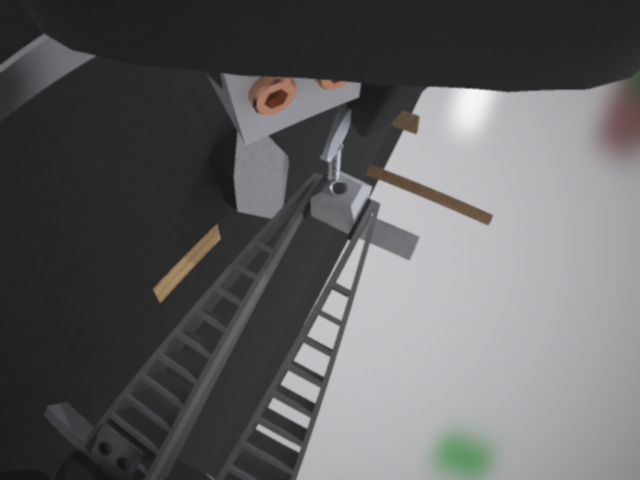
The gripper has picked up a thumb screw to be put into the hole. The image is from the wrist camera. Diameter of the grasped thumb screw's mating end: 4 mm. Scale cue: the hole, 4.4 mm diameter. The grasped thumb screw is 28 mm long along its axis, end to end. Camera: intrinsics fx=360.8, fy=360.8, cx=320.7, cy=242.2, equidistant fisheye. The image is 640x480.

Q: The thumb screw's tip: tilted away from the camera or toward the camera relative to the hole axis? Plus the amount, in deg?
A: 0 deg

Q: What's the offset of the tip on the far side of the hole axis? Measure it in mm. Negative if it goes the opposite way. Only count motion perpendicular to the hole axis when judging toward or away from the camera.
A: +3.5

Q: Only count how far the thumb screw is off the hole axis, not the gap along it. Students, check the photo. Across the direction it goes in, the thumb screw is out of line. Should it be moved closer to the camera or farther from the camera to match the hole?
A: Closer
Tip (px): [333, 176]
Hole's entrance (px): [339, 187]
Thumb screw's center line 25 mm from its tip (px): [336, 126]
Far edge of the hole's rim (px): [339, 181]
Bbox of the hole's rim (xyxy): [331, 181, 346, 193]
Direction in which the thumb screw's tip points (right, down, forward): [-0.01, 0.32, 0.95]
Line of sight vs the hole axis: 28 deg

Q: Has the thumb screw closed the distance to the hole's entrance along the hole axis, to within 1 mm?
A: Yes
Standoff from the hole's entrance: 0.4 mm
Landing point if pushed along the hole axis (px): [333, 176]
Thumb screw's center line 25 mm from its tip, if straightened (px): [336, 126]
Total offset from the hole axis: 4.1 mm
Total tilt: 0 deg
